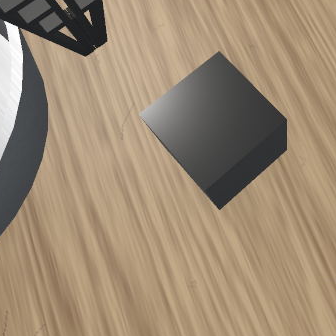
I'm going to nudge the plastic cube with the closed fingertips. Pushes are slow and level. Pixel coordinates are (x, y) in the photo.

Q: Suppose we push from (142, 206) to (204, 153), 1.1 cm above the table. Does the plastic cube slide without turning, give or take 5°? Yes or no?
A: Yes
